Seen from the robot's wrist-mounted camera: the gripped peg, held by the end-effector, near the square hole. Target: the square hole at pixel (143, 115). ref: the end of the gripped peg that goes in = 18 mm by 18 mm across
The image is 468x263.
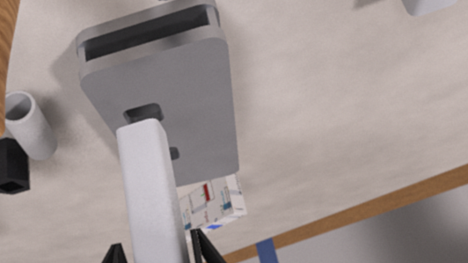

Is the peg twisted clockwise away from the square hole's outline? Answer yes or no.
No
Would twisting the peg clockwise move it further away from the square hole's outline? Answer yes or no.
No
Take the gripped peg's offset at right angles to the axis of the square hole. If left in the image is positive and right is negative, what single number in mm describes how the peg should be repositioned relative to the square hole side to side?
-2 mm
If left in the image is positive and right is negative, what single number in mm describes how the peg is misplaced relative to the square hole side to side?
+2 mm
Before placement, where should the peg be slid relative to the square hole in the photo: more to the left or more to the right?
It should be slid more to the right.
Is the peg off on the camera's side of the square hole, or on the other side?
the camera's side
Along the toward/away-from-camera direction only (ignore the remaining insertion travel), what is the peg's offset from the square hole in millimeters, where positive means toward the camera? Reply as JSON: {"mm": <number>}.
{"mm": 29}
